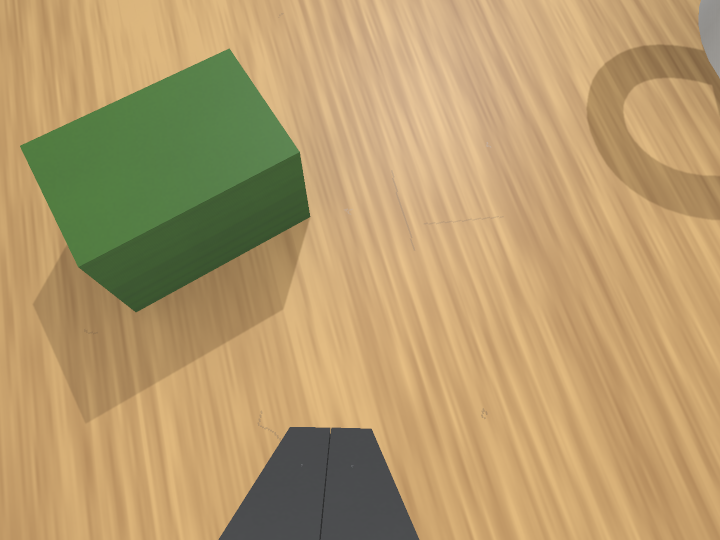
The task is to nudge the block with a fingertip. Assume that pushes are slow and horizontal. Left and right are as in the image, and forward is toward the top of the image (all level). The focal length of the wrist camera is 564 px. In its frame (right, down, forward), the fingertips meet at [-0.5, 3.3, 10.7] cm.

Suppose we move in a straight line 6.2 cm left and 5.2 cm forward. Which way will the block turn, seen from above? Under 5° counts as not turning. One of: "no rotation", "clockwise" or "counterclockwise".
clockwise

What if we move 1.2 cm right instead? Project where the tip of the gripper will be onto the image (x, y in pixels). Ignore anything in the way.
[394, 445]

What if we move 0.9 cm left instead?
[282, 445]

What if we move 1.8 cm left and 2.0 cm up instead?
[211, 436]

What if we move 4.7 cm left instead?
[81, 442]
